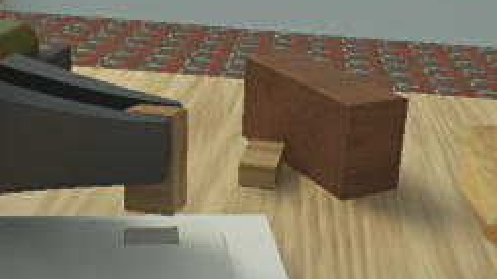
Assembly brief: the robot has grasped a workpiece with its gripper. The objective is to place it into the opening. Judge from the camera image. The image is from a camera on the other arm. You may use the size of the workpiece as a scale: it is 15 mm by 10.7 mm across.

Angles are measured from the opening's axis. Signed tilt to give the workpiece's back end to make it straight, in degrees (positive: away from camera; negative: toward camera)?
-7°
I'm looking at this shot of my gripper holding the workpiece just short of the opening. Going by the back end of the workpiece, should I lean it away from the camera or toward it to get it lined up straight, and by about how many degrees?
Toward the camera, 7°
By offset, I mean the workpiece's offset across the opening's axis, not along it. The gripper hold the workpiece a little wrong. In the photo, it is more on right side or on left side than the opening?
Right side
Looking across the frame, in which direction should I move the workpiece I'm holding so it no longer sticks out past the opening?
To the left.
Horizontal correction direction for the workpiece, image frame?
left
